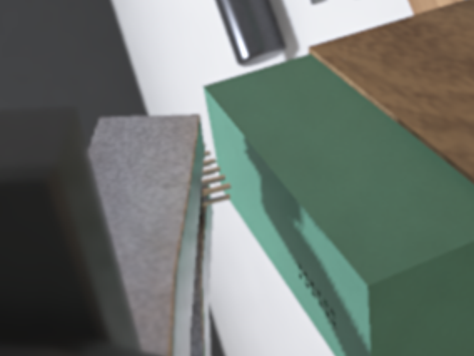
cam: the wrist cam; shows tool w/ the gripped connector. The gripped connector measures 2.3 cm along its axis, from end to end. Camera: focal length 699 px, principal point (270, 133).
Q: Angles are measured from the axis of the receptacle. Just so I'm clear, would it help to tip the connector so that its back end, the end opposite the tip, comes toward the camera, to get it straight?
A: No

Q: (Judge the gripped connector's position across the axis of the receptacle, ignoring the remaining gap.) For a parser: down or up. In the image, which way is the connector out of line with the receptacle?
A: up

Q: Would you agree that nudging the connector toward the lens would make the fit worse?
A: No

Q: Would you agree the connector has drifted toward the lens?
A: No

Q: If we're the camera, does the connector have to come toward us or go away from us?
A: toward us

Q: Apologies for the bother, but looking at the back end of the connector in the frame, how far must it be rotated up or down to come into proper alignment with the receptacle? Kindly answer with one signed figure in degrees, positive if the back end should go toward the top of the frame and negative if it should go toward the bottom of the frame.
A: -4.9°

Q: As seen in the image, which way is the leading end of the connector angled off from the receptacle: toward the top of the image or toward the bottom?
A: bottom
